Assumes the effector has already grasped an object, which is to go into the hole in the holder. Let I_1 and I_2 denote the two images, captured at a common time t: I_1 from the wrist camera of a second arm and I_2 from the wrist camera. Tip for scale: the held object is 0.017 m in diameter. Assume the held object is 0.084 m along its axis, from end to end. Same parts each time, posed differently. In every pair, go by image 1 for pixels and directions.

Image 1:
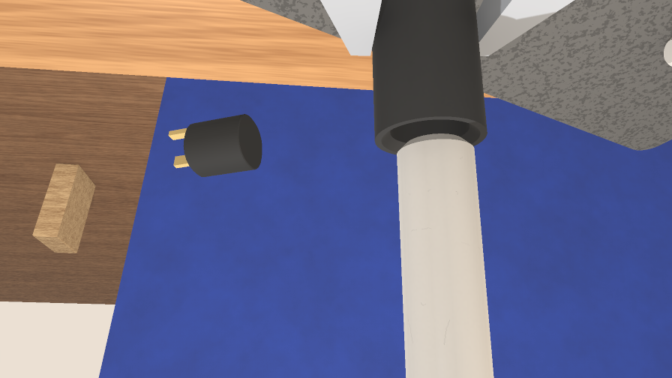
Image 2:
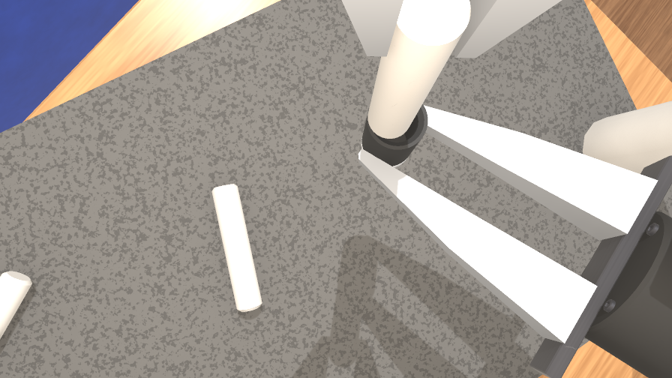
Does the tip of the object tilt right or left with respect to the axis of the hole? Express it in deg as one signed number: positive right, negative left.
0

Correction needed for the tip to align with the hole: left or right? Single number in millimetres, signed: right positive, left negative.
-0.9

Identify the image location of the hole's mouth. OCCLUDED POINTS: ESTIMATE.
(429, 139)

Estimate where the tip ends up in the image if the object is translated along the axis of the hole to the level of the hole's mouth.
(434, 143)

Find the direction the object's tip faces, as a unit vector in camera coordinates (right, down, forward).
[-0.01, -0.97, 0.25]

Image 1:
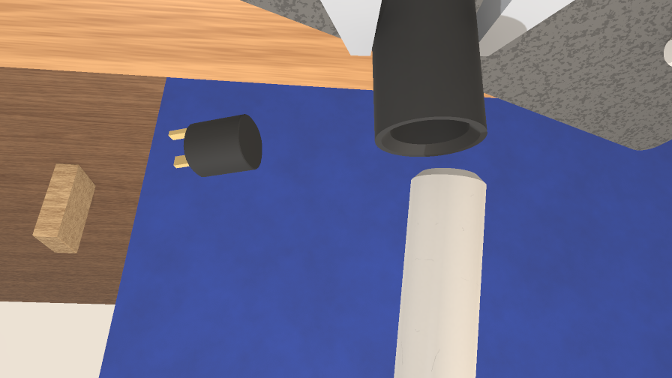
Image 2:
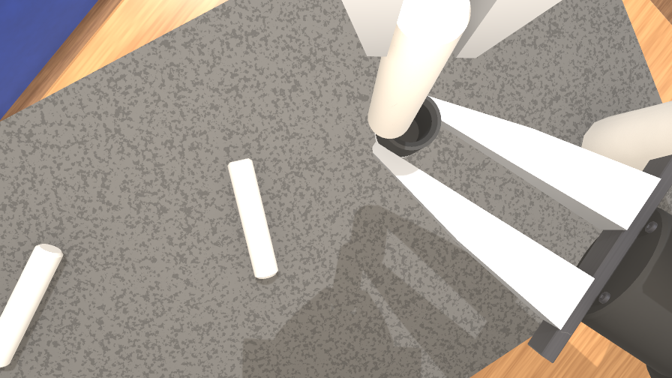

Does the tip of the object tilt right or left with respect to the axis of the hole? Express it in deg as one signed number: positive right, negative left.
8

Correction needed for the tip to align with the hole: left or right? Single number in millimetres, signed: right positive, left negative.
-3.6

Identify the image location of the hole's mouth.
(429, 139)

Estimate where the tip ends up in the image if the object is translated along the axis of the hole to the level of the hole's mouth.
(446, 151)

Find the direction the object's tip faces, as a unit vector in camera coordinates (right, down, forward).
[0.11, -0.98, 0.18]
